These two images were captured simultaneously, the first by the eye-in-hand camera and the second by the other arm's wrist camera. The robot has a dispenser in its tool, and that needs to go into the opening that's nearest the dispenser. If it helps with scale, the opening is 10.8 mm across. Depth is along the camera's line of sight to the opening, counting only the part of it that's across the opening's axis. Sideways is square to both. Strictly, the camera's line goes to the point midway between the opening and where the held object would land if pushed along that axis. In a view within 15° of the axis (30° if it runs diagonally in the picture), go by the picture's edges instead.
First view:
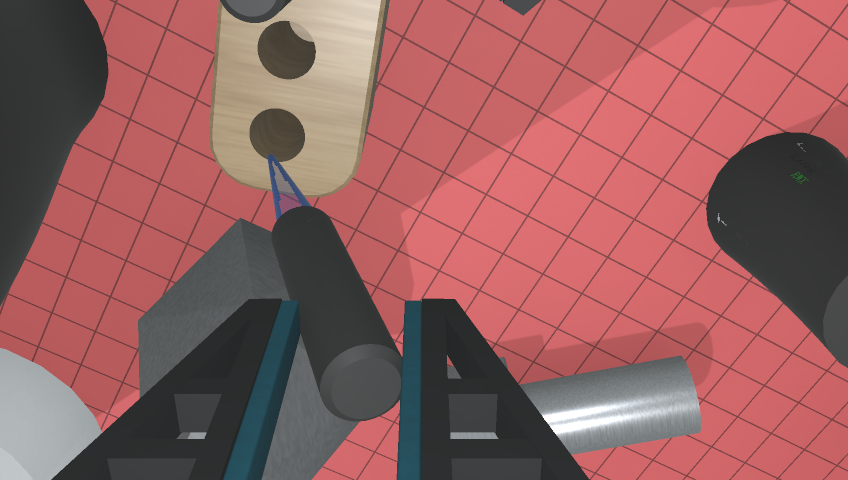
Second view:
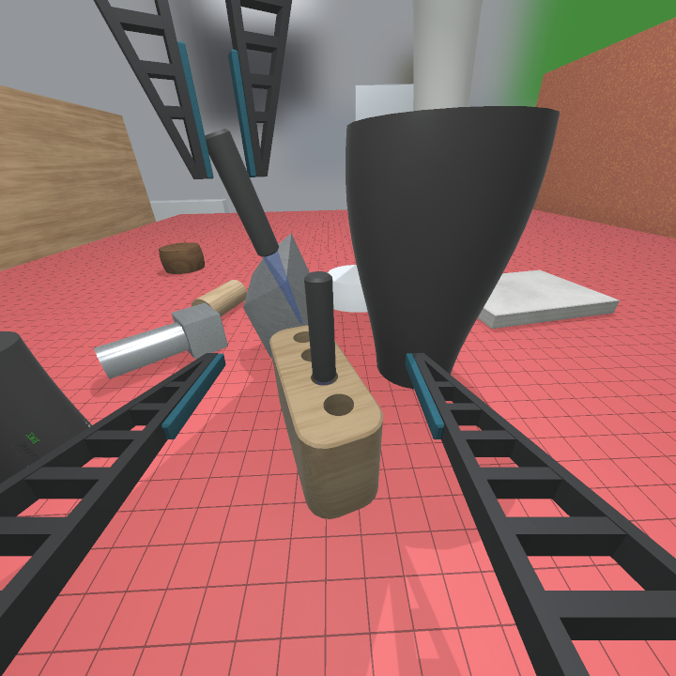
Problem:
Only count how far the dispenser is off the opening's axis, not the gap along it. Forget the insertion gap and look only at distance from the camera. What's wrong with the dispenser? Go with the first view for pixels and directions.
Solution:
Too far from the camera.
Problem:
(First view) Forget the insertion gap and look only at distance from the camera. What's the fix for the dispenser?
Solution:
Move it toward the camera.
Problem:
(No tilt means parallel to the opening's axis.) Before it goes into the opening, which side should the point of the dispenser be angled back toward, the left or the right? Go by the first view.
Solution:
It should be angled back toward the right.
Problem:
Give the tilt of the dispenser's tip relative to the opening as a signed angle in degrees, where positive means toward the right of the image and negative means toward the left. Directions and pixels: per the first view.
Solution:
-14°
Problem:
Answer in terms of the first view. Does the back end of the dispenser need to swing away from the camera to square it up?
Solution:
Yes
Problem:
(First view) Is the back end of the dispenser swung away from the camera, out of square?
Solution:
No
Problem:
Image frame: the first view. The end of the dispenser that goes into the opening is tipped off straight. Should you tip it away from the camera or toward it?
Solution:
toward
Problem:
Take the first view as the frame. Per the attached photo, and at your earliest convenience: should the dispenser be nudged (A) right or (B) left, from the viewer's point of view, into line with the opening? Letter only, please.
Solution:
B
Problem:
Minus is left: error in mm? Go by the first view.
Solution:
1 mm
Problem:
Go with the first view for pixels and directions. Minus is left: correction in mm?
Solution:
-1 mm
